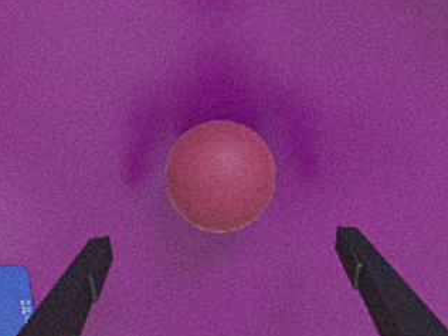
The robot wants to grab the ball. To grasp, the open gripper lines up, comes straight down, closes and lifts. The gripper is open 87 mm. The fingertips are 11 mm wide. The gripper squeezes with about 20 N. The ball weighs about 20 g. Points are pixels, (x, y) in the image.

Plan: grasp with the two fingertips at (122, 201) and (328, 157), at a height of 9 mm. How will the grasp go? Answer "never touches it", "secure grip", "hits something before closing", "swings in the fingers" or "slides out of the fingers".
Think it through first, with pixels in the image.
Way in: clear.
The fingers overlap it by 31 mm from their tips.
Width at the pads: 38 mm
Once gripped, the pads press on it about 10° from head-on.
Weight: about 20 g
Center of mass: (220, 174), 9 mm horizontally from the middle of where it's gripped
The pads can hold that.
Answer: secure grip
